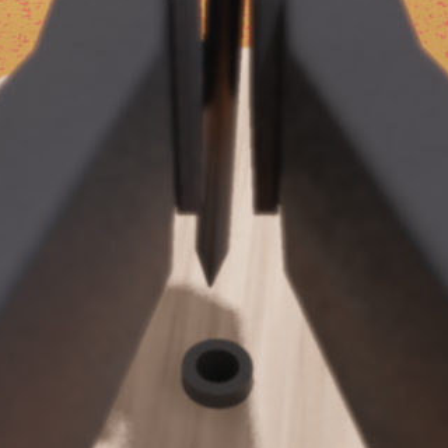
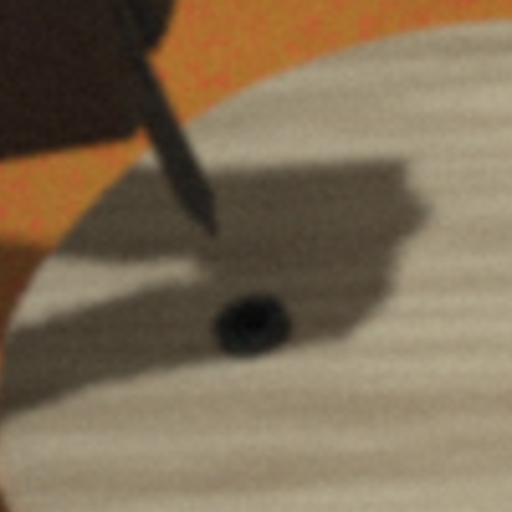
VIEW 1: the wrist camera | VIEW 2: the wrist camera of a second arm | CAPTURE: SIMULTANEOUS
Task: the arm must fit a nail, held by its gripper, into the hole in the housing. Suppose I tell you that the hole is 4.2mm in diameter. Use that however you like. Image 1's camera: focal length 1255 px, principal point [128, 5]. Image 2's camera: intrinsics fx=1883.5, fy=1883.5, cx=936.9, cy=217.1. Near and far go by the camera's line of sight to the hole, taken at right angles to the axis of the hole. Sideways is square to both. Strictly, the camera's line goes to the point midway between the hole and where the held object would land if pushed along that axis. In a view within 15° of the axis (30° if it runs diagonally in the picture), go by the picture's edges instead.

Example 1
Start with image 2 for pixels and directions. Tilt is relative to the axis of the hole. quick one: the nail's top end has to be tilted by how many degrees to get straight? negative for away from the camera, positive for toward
-2°

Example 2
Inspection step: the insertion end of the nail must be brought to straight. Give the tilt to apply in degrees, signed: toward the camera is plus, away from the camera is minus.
2°

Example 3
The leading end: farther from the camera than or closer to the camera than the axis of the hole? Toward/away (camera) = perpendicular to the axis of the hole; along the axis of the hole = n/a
farther

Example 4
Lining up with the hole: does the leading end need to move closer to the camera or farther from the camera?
closer
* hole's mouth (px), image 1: [217, 365]
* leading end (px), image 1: [210, 286]
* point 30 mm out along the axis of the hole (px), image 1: [217, 111]
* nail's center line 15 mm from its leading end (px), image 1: [216, 156]
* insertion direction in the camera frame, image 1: [0.04, 0.84, 0.53]
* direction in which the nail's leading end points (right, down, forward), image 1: [0.00, 0.84, 0.54]
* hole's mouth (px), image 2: [249, 319]
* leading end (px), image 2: [214, 235]
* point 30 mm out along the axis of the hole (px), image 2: [136, 72]
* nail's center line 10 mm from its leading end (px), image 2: [176, 156]
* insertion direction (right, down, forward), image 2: [0.06, 0.72, 0.69]
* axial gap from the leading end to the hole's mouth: 10.4 mm
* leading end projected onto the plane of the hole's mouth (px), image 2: [250, 314]
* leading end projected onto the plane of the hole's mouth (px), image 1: [210, 365]
